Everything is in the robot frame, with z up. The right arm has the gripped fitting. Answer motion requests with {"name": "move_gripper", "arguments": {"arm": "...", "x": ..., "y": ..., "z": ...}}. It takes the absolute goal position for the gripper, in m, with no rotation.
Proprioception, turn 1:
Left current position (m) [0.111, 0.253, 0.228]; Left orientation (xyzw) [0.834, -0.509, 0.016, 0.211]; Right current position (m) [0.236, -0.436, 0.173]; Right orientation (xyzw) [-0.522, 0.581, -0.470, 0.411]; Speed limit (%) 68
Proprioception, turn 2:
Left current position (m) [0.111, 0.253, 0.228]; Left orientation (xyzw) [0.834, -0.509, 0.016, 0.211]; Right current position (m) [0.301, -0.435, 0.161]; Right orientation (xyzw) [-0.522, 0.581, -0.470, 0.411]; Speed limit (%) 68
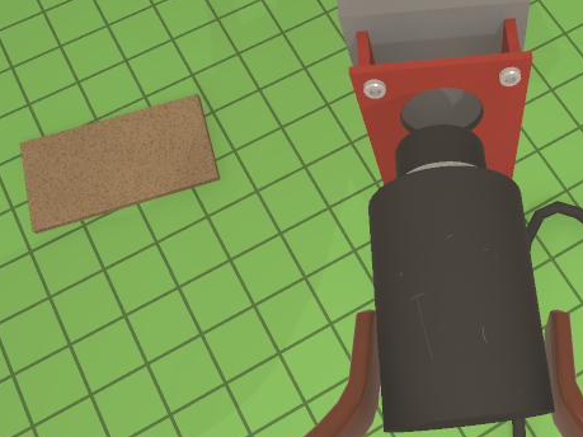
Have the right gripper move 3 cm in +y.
{"name": "move_gripper", "arguments": {"arm": "right", "x": 0.301, "y": -0.405, "z": 0.161}}
